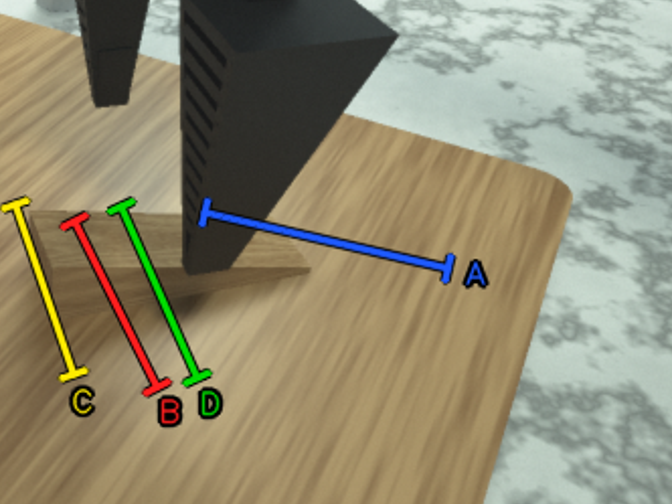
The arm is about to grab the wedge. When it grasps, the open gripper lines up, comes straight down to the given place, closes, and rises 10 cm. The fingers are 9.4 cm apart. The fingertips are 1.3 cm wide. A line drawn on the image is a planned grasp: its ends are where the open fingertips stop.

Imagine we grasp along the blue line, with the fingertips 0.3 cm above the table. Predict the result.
A finger catches its edge, and pushes it aside.
